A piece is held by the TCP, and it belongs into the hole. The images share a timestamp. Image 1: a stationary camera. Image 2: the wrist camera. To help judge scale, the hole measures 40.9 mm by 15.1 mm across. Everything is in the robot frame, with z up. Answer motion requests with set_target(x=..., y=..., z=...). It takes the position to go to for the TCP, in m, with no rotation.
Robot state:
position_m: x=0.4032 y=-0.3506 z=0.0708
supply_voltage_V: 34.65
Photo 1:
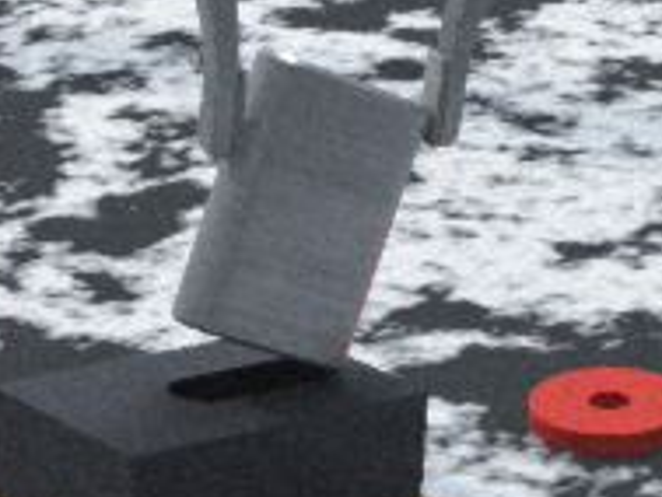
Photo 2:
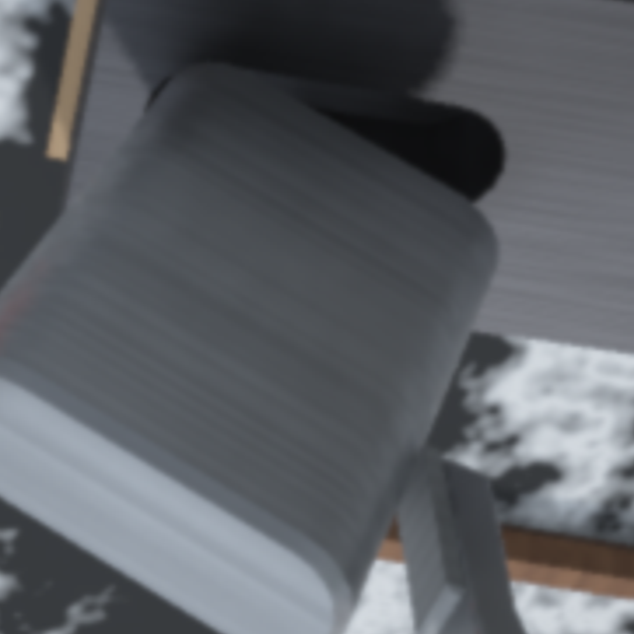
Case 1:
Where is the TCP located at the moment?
x=0.4032 y=-0.3506 z=0.0708
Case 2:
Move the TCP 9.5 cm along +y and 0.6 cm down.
set_target(x=0.4032, y=-0.2556, z=0.0648)
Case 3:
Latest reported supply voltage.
34.65 V
